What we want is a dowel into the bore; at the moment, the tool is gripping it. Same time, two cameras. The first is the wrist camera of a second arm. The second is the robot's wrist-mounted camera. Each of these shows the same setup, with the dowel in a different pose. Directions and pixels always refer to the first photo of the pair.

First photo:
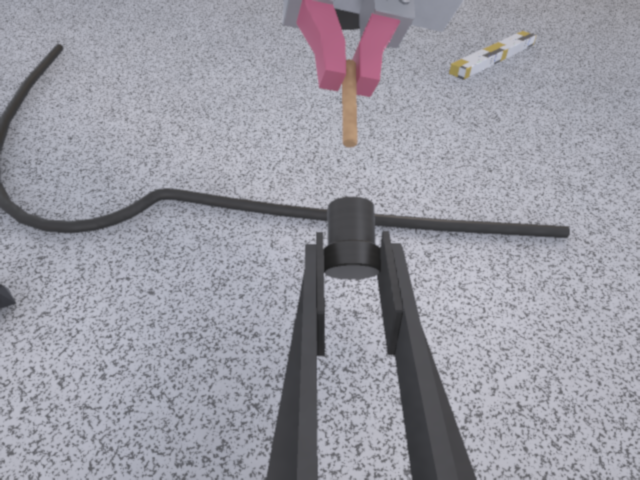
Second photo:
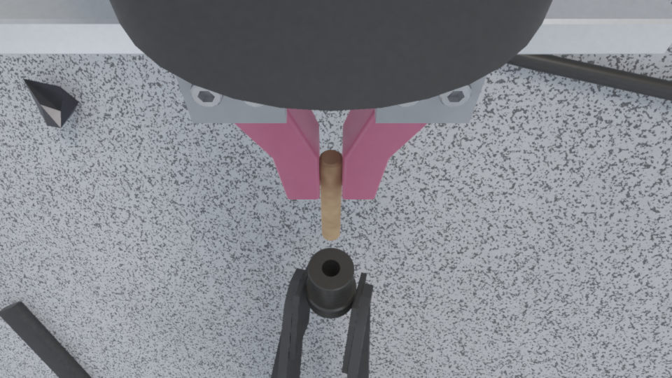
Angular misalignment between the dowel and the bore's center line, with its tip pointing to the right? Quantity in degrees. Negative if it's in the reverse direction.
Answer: 0
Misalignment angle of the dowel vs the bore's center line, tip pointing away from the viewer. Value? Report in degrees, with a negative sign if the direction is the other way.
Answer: 0
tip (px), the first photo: (350, 144)

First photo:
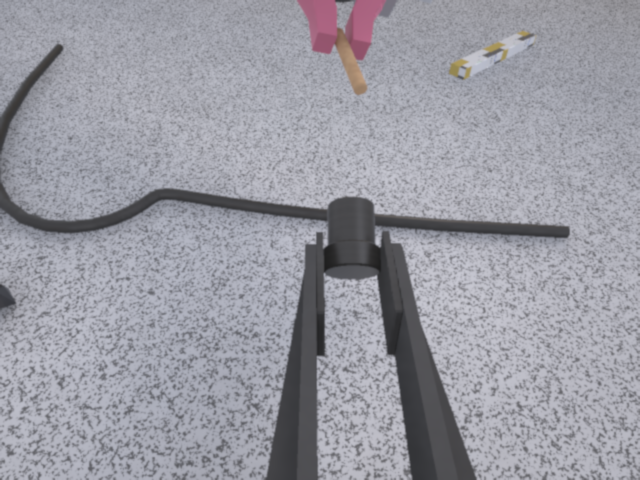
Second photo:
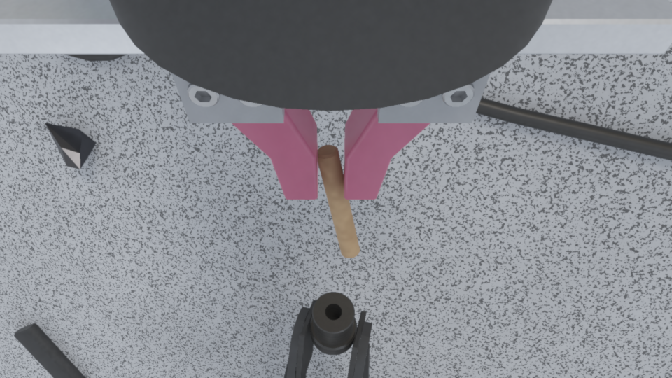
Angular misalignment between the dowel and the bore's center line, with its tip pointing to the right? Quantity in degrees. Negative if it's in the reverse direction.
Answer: +15
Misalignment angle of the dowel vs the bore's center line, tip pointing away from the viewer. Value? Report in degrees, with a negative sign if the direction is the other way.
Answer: -11
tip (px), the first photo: (361, 90)

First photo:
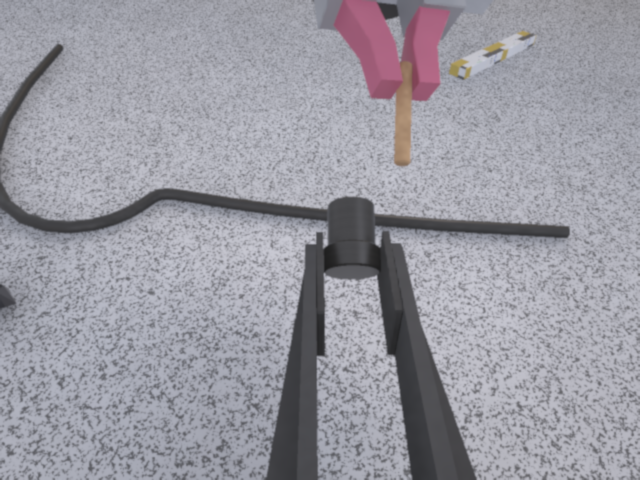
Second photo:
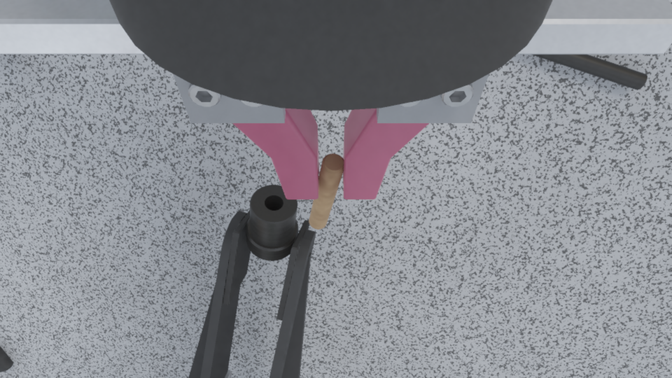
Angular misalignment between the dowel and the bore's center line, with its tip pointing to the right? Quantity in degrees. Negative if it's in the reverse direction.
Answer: -4
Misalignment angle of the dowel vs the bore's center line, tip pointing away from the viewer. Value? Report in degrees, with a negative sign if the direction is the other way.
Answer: +10
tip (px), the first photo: (402, 164)
